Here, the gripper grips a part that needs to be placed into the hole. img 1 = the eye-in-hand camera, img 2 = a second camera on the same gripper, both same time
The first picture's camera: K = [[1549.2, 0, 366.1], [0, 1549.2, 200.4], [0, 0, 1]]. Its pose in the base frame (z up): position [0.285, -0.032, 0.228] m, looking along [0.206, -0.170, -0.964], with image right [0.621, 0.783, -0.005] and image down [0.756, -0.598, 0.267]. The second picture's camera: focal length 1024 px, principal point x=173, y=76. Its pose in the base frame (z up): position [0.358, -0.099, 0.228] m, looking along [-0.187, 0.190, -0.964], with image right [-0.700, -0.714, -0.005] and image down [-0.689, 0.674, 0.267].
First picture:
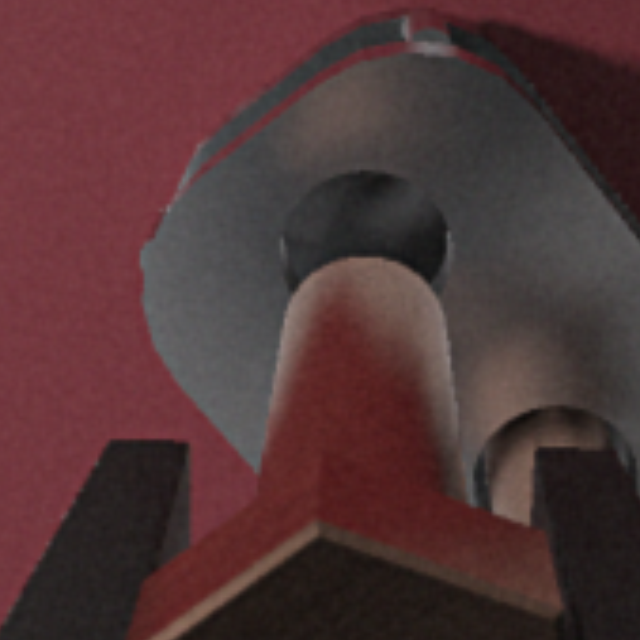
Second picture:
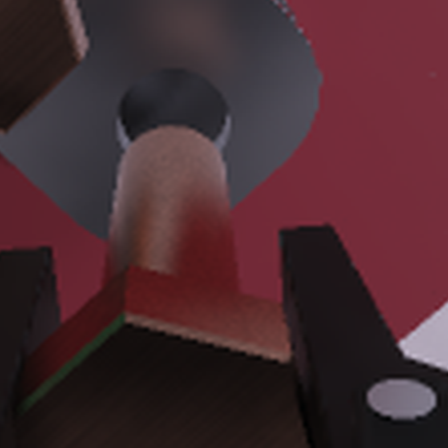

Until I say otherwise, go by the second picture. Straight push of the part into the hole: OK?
Yes. It's lined up and straight, so slide it straight in.
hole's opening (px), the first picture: x=366, y=254
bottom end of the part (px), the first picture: x=364, y=334
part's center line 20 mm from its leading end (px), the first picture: x=362, y=424
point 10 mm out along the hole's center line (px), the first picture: x=365, y=284
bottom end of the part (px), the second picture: x=172, y=177
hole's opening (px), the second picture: x=173, y=123
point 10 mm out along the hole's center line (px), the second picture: x=172, y=143
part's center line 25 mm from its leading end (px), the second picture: x=170, y=257
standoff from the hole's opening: 24 mm
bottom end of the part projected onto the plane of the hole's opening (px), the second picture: x=173, y=122
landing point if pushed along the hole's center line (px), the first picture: x=366, y=254
